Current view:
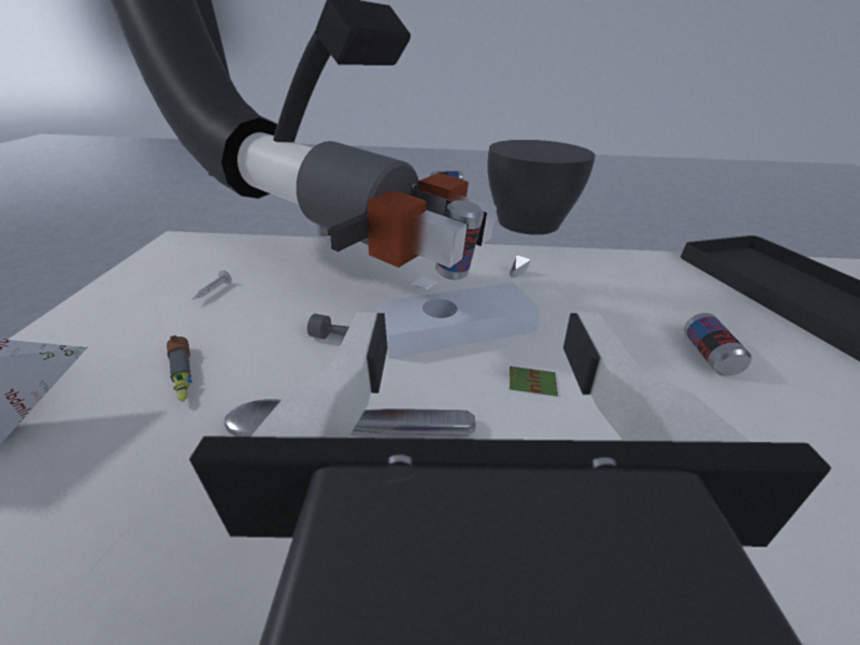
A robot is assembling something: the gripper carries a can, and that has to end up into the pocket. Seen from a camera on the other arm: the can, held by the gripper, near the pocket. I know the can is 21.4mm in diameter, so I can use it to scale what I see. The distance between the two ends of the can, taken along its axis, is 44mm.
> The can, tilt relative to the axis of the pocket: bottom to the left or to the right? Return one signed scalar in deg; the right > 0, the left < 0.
-7.9
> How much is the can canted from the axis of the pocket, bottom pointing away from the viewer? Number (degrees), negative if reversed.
2.0
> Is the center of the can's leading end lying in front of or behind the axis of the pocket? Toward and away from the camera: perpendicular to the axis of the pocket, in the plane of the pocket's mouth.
In front
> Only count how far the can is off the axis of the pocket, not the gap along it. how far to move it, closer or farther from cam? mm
farther, 3.4 mm
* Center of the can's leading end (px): [451, 272]
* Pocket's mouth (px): [439, 308]
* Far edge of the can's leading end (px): [451, 265]
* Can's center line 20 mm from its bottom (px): [457, 244]
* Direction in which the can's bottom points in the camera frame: [-0.16, 0.78, 0.60]
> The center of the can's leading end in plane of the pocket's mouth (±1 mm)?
No
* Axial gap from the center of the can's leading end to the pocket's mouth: 29.8 mm
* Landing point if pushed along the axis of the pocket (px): [448, 311]
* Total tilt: 8.2°
